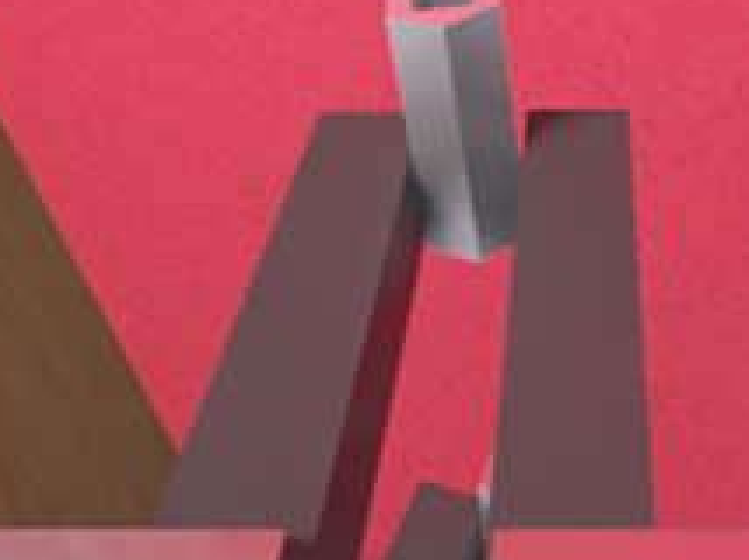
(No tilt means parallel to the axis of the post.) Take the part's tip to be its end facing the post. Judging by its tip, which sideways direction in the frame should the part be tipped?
Left

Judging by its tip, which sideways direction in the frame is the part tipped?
Right

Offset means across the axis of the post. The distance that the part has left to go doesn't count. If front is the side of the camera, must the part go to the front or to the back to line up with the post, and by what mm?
To the back, 1.3 mm.

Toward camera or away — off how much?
1.3 mm toward the camera.

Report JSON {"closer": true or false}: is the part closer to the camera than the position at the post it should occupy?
{"closer": true}

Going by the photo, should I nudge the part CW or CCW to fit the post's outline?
Nudge it 23° CW.

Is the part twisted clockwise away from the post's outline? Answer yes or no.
No

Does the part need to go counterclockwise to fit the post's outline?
No

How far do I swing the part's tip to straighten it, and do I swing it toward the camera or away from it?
2°, toward the camera
